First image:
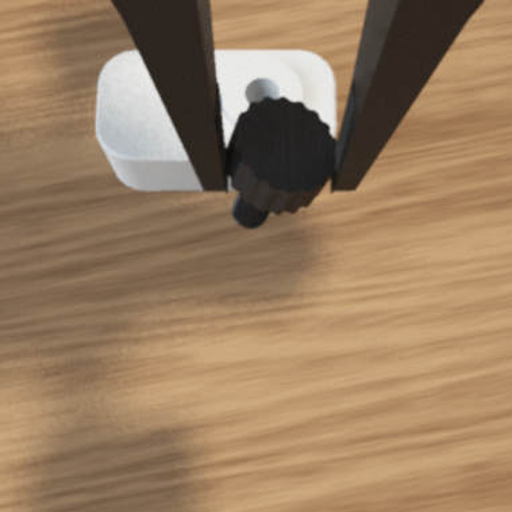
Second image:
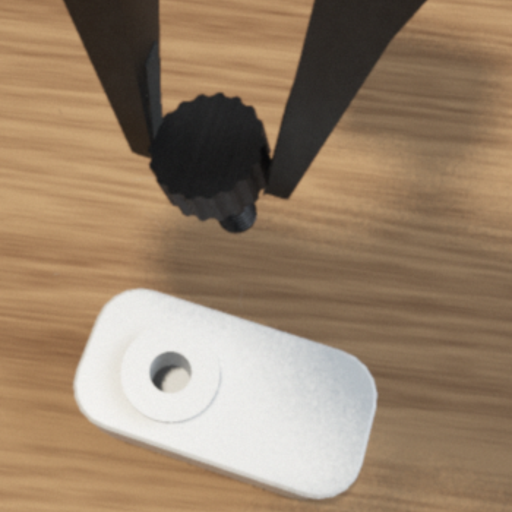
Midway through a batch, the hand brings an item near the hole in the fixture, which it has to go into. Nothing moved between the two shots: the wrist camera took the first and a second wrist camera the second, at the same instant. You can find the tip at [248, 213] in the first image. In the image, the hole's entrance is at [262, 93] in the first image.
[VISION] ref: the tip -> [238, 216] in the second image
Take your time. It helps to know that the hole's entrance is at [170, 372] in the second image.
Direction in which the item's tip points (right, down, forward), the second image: [0.27, 0.28, 0.92]
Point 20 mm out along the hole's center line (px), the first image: [262, 47]
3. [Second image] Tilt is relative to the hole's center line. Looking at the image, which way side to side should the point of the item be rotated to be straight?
Left
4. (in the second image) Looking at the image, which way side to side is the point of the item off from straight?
Right
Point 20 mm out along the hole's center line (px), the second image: [168, 352]
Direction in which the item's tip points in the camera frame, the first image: [-0.27, 0.28, 0.92]
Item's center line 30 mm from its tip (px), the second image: [207, 151]
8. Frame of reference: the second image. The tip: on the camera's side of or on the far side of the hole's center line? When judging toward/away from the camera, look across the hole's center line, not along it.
Far side
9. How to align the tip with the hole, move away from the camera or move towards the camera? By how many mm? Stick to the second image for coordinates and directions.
Towards, 39.2 mm
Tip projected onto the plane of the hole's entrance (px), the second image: [235, 229]
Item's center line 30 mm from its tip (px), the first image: [284, 149]
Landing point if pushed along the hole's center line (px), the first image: [249, 223]
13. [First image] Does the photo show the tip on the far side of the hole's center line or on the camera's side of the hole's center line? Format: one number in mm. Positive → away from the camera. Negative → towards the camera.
-40.8
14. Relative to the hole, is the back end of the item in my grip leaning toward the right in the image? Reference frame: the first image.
Yes
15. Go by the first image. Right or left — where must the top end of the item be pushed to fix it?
It must be pushed to the left.
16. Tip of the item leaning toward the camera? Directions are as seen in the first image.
Yes
